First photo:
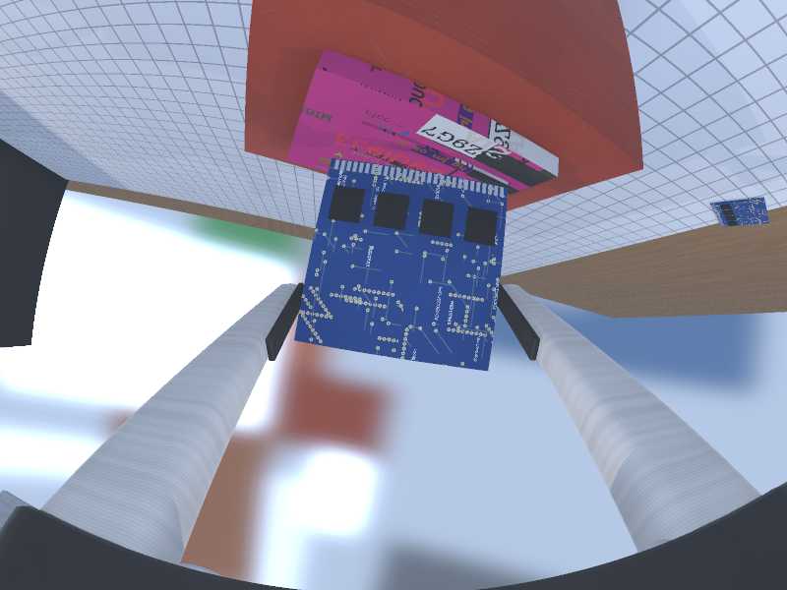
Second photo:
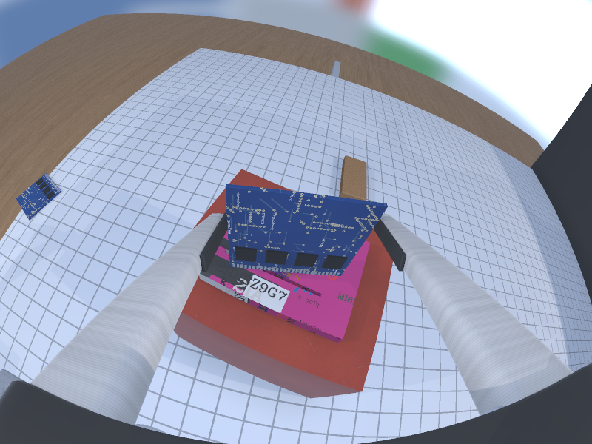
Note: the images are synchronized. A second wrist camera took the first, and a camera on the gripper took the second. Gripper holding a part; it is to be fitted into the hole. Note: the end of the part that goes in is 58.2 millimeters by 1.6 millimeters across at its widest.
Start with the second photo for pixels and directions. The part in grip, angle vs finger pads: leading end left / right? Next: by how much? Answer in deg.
9° left
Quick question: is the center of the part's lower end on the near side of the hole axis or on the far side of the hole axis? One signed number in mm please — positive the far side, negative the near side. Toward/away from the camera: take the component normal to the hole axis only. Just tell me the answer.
-0.9
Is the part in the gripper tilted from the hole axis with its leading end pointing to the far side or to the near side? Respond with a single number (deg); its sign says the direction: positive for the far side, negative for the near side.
+2
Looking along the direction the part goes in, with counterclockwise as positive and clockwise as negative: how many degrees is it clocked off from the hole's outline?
21°
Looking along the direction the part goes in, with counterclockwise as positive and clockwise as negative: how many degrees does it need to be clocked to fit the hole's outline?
-21°
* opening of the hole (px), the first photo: [442, 153]
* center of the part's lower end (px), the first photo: [420, 171]
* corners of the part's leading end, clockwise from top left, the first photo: [334, 158], [505, 186], [503, 188], [335, 160]
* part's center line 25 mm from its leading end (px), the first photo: [409, 244]
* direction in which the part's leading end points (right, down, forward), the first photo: [0.16, -0.98, 0.13]
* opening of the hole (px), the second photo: [272, 273]
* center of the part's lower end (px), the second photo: [286, 270]
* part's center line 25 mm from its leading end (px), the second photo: [294, 246]
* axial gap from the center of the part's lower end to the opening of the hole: 9.7 mm
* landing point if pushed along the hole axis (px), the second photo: [283, 278]
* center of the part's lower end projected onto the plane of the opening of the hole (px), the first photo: [425, 146]
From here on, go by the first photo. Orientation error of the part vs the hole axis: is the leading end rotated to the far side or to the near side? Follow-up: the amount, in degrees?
1° to the far side
